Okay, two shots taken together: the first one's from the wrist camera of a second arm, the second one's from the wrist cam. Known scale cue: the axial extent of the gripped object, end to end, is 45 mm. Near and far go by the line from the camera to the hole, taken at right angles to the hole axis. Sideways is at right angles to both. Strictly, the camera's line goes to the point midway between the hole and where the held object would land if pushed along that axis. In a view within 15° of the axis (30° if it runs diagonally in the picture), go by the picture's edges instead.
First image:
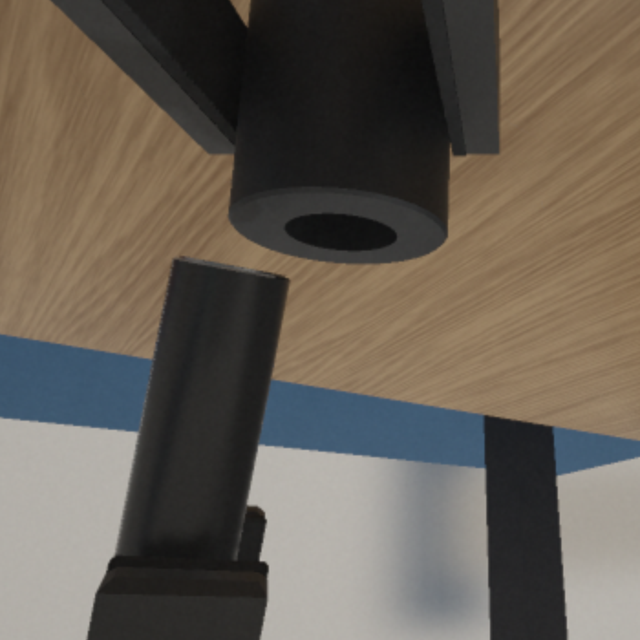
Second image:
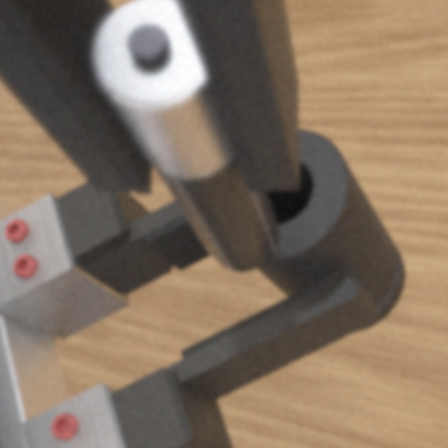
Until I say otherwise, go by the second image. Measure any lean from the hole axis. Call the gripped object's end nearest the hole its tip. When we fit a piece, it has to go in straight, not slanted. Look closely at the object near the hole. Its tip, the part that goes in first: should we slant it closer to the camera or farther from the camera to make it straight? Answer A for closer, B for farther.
A
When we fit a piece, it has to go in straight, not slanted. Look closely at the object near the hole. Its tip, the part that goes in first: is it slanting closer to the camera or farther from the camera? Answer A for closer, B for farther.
B
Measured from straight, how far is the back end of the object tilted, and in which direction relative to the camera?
14°, toward the camera
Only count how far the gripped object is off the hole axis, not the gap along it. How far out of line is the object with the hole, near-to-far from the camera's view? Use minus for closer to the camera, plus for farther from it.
-6.0 mm
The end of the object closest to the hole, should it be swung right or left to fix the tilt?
It should be swung right.
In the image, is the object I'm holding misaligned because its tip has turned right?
No
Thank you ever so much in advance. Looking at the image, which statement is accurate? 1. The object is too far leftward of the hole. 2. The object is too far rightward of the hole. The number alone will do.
1
